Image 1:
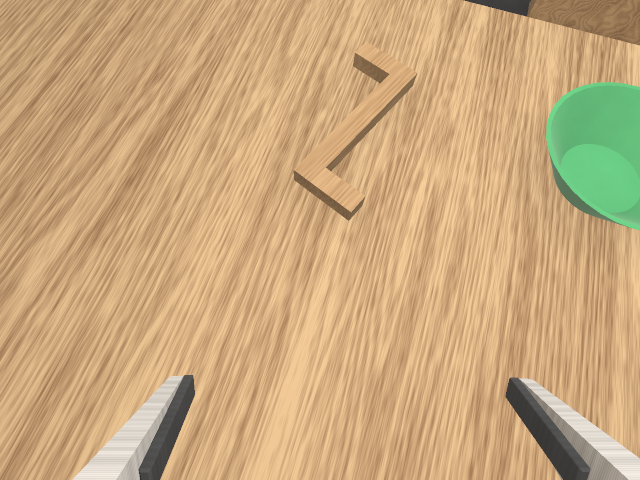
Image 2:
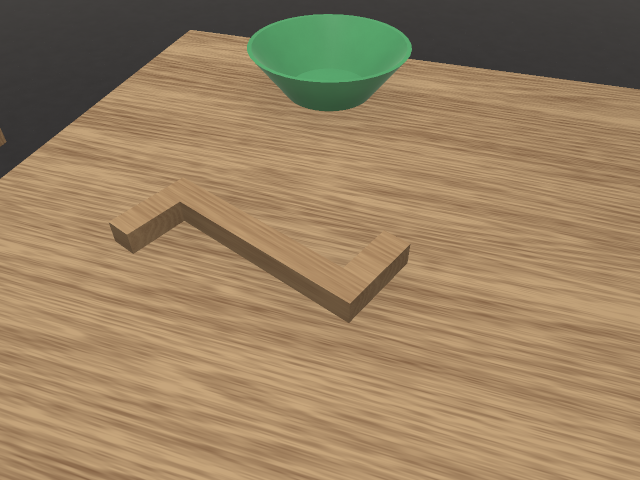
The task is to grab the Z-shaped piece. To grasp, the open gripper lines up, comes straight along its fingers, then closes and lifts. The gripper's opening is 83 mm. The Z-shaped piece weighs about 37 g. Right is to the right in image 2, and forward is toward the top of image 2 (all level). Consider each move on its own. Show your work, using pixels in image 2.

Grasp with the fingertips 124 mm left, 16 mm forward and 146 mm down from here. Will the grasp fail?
Open fingertips: (415, 310) and (398, 205)
Their height above the table: 12 mm
Way in: clear.
The fingers overlap it by 4 mm from their tips.
They meet a corner or a slope.
That's too steep for friction to hold.
Answer: Yes.

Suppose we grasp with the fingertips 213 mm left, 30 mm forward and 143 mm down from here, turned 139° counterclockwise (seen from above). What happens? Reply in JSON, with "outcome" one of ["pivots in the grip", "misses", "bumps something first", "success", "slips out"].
Open fingertips: (191, 270) and (298, 197)
Their height above the table: 16 mm
Way in: clear.
The fingers overlap it by 2 mm from their tips.
Width at the pads: 17 mm
Once gripped, the pads press on it head-on.
Weight: about 37 g
Center of mass: (257, 242)
The pads can hold that.
Answer: {"outcome": "success"}

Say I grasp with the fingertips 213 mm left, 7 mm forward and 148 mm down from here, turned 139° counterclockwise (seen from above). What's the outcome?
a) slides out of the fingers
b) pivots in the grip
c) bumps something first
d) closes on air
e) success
Open fingertips: (183, 309) and (296, 227)
Their height above the table: 11 mm
Way in: clear.
The fingers overlap it by 8 mm from their tips.
Width at the pads: 18 mm
Once gripped, the pads press on it head-on.
Weight: about 37 g
Center of mass: (257, 242)
The pads can hold that.
Answer: e
